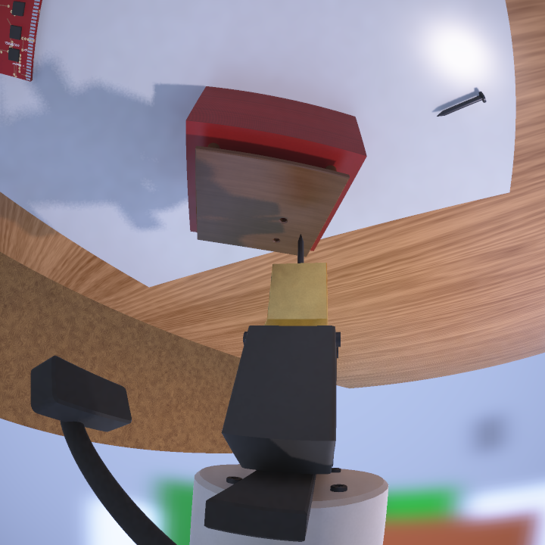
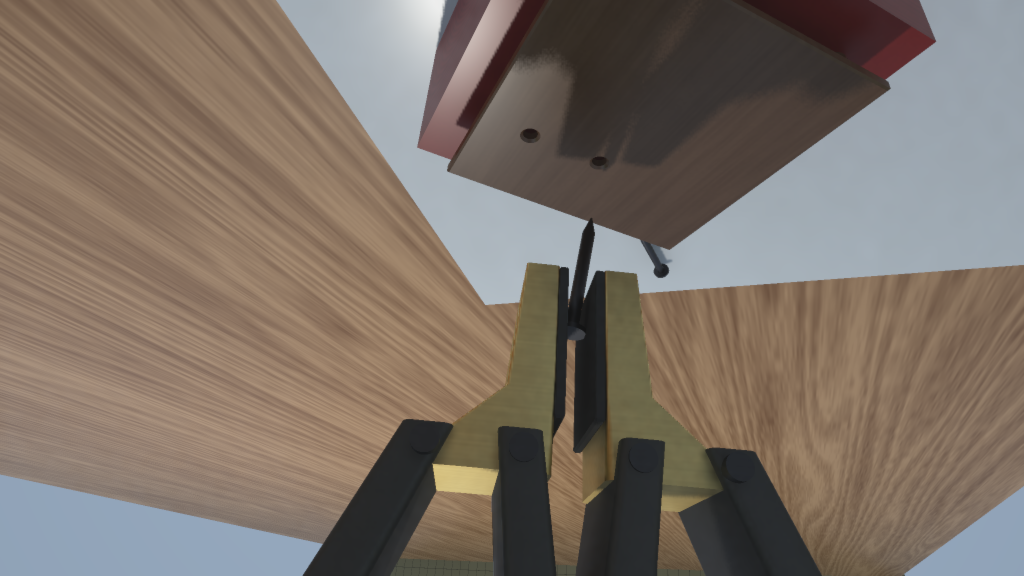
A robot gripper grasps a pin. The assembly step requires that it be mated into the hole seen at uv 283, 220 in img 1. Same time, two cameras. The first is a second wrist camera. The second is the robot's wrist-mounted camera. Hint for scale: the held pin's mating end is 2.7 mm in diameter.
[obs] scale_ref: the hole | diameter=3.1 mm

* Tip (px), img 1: (300, 234)
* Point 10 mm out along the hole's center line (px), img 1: (282, 237)
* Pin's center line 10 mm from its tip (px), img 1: (300, 254)
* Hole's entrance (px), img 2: (599, 163)
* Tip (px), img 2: (591, 218)
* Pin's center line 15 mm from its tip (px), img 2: (580, 276)
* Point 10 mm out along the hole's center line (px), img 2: (599, 201)
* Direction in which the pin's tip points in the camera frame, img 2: [0.21, -0.85, 0.49]
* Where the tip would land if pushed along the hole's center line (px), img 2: (591, 187)
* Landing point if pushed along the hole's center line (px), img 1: (300, 219)
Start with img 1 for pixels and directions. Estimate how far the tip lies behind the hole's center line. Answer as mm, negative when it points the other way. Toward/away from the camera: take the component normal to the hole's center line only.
-1.1
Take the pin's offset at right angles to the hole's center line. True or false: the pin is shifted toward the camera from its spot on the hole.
True
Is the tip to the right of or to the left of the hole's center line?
Right
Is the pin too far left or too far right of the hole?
right
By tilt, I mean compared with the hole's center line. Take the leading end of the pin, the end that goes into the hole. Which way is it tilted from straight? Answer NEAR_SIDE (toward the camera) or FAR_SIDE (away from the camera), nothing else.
NEAR_SIDE
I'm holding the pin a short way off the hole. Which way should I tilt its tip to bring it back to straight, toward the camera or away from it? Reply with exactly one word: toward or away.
away
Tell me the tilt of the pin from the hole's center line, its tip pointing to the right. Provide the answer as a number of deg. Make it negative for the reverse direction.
-1
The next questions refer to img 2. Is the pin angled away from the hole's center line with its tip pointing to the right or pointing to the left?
Right
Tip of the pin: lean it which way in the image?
Left
